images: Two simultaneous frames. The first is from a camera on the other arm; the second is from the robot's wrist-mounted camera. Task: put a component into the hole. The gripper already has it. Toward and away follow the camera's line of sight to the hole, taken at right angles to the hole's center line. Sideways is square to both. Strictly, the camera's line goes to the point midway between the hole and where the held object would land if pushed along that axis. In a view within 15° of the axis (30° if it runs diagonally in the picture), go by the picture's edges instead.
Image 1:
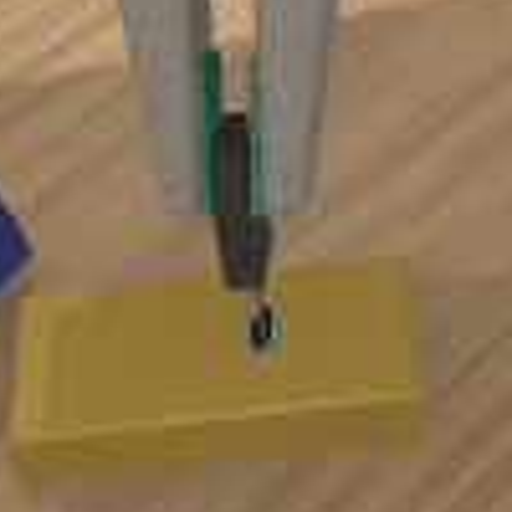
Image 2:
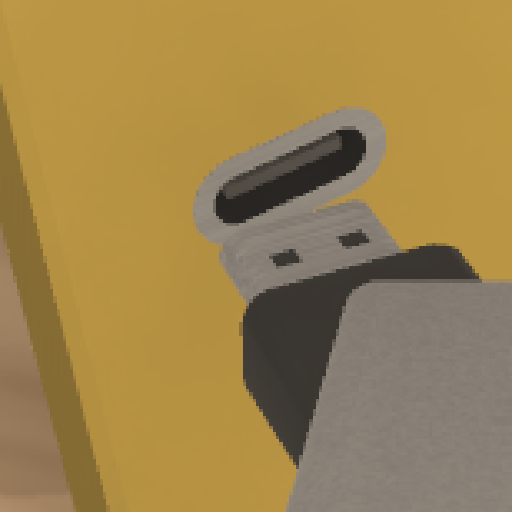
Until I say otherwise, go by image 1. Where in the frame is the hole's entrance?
(261, 328)
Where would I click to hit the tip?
(255, 302)
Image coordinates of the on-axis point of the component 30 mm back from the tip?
(229, 133)
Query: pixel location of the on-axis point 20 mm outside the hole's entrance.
(245, 223)
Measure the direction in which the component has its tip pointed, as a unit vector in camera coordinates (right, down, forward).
[0.03, 0.82, 0.57]
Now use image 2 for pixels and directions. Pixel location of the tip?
(294, 233)
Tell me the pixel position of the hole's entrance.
(290, 175)
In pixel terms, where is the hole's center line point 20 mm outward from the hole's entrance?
(472, 395)
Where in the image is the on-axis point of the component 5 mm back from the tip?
(333, 289)
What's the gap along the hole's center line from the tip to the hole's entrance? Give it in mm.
4 mm
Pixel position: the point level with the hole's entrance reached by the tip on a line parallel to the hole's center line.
(264, 195)
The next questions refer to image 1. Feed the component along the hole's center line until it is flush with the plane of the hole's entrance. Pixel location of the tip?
(258, 321)
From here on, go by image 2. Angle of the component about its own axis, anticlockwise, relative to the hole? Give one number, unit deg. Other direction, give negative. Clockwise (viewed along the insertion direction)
-9
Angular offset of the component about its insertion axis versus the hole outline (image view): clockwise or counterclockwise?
clockwise
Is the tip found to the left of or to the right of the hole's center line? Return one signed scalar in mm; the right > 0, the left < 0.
-2
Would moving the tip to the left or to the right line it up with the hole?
Right
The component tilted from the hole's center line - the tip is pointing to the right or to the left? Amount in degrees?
Right, 3 degrees
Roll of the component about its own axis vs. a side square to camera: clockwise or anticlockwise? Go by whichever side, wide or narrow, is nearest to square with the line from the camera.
Clockwise
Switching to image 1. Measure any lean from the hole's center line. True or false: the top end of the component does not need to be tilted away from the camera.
True
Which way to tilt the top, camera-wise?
Toward the camera.
